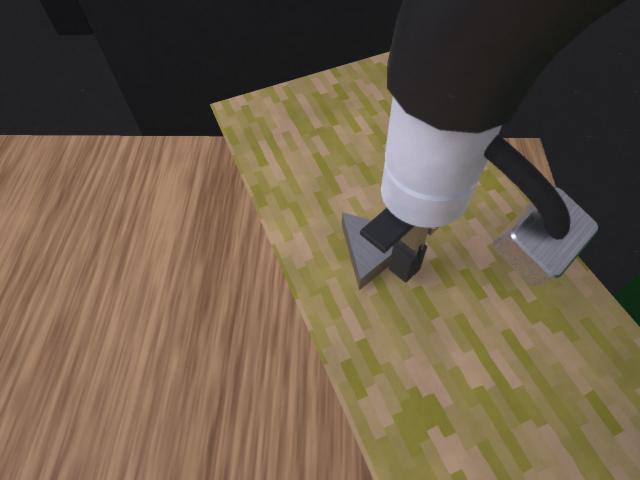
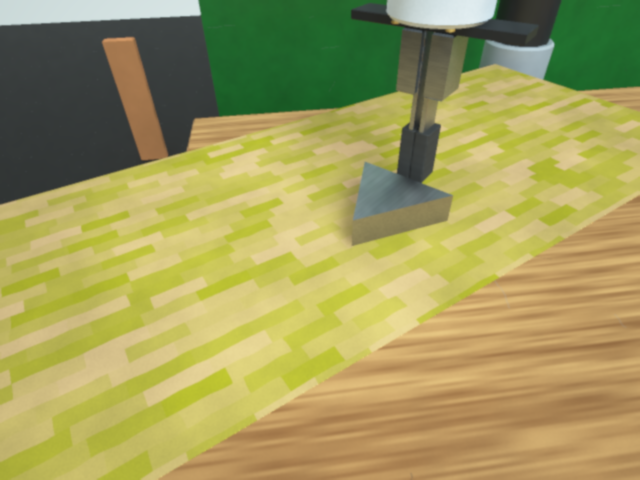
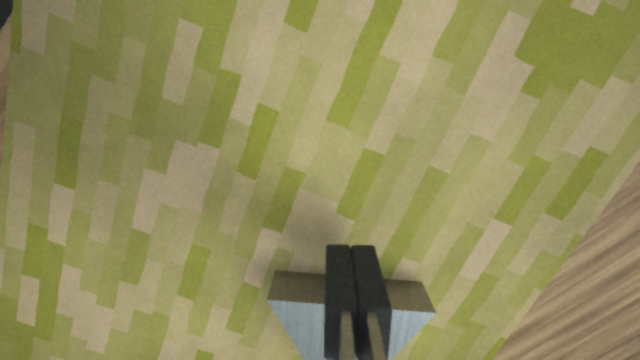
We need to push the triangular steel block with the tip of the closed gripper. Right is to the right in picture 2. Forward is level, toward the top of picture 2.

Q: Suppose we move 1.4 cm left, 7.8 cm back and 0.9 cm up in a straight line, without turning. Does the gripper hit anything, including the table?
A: Yes.
